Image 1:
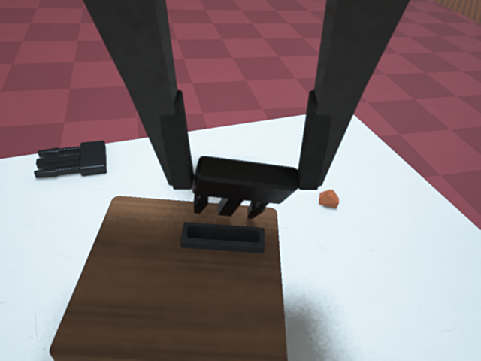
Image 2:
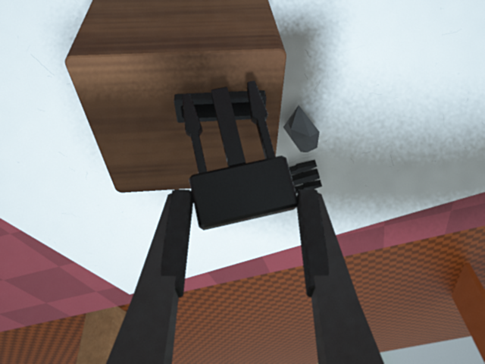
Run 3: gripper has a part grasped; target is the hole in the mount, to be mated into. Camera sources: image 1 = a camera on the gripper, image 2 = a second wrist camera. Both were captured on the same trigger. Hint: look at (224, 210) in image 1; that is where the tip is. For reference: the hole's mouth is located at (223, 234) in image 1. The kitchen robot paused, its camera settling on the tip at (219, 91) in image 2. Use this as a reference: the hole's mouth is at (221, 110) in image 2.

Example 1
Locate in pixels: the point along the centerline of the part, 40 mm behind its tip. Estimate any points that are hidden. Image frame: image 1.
(245, 179)
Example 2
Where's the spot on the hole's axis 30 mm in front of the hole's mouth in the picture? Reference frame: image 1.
(228, 181)
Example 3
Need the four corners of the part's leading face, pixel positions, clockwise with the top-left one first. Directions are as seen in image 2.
(181, 94), (255, 80), (254, 87), (183, 101)
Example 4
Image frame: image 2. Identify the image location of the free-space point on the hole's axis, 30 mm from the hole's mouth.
(225, 166)
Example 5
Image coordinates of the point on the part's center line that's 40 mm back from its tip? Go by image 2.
(244, 198)
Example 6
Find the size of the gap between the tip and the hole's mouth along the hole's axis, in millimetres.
3 mm
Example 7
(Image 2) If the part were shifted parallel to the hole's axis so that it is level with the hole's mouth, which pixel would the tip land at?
(218, 86)
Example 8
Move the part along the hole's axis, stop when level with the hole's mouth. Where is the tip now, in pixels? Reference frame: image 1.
(224, 214)
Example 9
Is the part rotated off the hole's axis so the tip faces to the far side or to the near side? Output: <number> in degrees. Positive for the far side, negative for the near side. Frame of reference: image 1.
27
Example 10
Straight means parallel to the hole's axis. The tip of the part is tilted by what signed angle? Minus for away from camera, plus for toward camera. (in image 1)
-27°
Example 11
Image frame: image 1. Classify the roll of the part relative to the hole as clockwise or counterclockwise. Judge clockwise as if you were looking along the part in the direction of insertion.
Counterclockwise
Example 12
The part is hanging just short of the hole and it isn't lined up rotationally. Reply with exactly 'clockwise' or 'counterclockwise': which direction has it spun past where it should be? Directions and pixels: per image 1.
counterclockwise
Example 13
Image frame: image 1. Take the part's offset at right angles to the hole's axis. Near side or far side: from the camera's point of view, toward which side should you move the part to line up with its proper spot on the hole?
Near side
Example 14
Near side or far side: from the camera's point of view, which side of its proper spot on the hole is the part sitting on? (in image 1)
Far side
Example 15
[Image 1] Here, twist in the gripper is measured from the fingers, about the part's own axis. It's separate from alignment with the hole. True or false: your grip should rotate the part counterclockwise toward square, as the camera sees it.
True
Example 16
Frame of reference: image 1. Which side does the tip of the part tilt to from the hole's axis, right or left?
Left
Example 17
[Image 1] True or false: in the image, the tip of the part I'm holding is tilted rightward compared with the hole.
False
